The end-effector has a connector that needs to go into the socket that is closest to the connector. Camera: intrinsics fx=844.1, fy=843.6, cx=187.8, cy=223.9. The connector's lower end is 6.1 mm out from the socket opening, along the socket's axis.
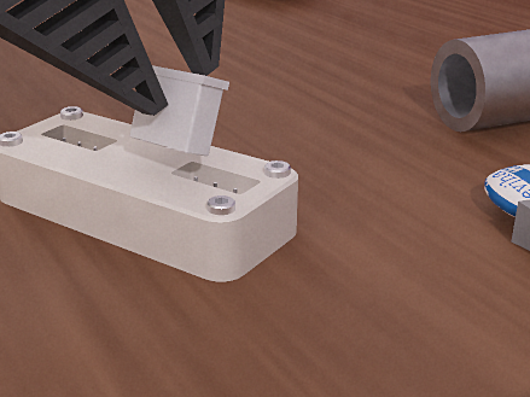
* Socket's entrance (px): [215, 177]
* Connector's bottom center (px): [168, 146]
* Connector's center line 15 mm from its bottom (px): [180, 87]
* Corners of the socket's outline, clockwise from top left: [169, 173], [191, 161], [262, 181], [240, 195]
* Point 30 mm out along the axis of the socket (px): [213, 58]
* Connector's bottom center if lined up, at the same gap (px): [214, 154]
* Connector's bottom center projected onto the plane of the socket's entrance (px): [169, 169]

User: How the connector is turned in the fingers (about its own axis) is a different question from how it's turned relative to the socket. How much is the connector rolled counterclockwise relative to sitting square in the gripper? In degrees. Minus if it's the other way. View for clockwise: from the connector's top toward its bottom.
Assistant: +8

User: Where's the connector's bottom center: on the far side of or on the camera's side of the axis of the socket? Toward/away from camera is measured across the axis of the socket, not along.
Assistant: Far side

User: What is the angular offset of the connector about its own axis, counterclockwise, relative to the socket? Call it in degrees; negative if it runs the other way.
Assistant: -8

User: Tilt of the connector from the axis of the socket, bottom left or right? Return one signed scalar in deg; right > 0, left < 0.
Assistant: -14

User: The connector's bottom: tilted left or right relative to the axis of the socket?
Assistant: Left

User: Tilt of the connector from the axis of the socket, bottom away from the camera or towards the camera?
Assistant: Towards
